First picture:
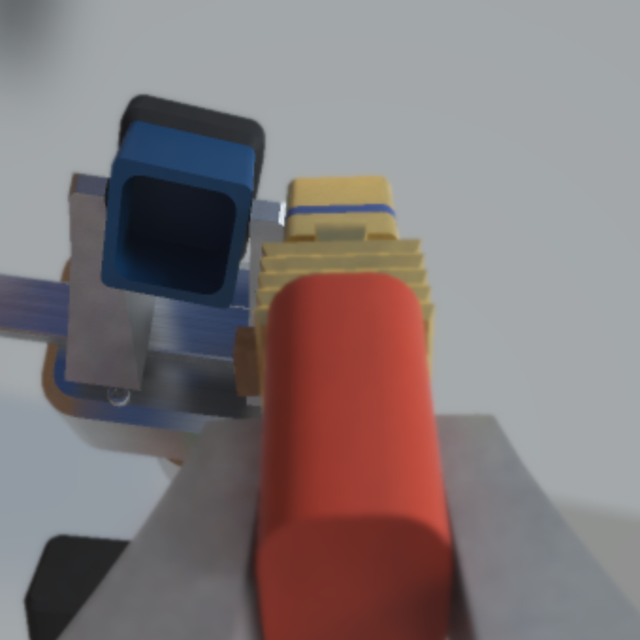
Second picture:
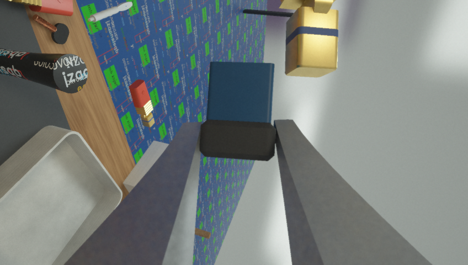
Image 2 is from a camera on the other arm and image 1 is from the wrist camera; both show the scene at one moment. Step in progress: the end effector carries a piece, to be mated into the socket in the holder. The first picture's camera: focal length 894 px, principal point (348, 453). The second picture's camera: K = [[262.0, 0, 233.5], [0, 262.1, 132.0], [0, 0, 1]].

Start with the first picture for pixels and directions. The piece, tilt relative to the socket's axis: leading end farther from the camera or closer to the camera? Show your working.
If it were straight, the piece would be seen about 22° from end-on
It's seen about 23° from end-on
Its back end leans 23 - 22 = 1° farther from the camera, so its leading end points closer to the camera
Final answer: closer
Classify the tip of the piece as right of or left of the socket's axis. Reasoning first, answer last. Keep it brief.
Leading end at (339, 224), socket at (174, 237)
Gap along the axis ≈ 2.2 mm
Pushed straight in, it lands at (338, 218)
Its miss has a component of 162.8 px right
Scale that way ≈ 7.05 px/mm
Offset = 162.8 / 7.05 = 23.1 mm
Final answer: right
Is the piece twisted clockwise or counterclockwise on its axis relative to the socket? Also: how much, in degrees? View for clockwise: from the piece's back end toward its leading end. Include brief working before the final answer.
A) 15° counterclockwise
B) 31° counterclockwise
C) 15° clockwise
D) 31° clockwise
Across its leading end, its midline runs from (291, 225) to (387, 222)
Matched to the socket, that would run from (292, 213) to (385, 234)
So it's rolled about 15° counterclockwise
Final answer: A
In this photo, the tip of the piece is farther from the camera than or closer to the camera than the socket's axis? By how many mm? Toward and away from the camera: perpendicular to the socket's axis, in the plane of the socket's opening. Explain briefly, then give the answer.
The first picture: leading end at (339, 224), socket at (174, 237)
The second picture: leading end at (309, 72), socket at (244, 71)
Let g be the gap along the axis, d the offset away from the first picture's camera, and s the offset to the right in the first picture
s ≈ 23.1 mm
In the first picture it looks -8.0 mm out along the axis: 0.4 g + 0.9 d - 0.2 s = -8.0
In the second picture it looks 0.7 mm out along the axis: 0.97 g + 0.26 d - 0.01 s = 0.7
Solving: g = 2.2 mm, d = -4.7 mm
Final answer: closer, 4.7 mm
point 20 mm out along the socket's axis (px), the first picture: (159, 300)
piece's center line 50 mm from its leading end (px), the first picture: (347, 436)
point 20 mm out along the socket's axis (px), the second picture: (247, 11)
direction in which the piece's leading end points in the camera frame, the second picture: [-0.03, 1.00, 0.00]
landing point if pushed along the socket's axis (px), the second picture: (309, 79)
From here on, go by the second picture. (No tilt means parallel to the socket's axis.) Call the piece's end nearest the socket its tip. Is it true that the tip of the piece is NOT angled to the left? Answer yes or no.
yes
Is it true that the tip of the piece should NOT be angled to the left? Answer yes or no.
no
